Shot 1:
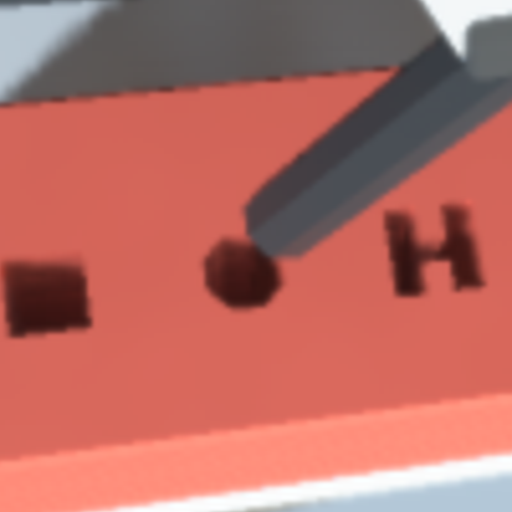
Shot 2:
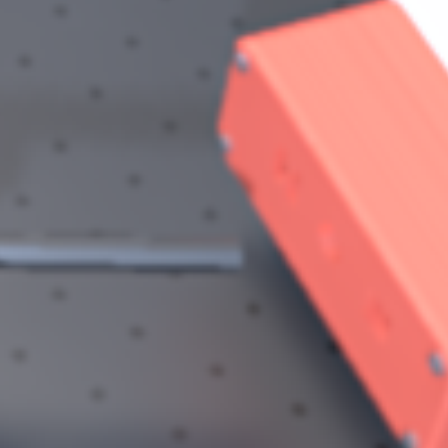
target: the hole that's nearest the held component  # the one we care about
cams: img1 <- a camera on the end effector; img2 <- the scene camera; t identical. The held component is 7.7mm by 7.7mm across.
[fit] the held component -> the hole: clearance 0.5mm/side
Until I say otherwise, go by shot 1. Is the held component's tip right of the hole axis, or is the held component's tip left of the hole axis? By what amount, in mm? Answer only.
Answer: 3 mm right
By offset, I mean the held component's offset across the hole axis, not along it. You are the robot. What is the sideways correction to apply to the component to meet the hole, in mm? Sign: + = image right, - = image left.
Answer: -3 mm
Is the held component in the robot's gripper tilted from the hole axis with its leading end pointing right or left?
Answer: Left
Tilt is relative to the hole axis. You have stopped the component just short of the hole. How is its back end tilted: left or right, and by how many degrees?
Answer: Right, 21°
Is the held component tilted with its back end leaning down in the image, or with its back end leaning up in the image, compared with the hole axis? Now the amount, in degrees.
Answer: 4° up
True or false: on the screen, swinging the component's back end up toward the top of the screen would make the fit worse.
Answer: True
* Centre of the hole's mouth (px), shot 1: (244, 271)
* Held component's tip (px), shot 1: (280, 221)
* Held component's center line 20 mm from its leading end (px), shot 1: (363, 156)
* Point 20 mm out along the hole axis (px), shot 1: (247, 221)
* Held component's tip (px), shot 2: (238, 256)
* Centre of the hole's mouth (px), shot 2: (330, 244)
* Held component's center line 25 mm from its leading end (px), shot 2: (128, 254)
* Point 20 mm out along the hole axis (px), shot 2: (252, 267)
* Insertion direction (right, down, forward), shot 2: [0.94, -0.24, 0.23]
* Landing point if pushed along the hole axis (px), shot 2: (324, 230)
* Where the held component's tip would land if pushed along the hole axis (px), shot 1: (274, 276)
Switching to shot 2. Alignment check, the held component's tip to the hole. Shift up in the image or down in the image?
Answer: Down
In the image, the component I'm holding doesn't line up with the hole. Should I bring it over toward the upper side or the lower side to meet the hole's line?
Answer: lower
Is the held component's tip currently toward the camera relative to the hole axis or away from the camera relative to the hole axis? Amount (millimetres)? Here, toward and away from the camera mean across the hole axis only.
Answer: 1 mm away
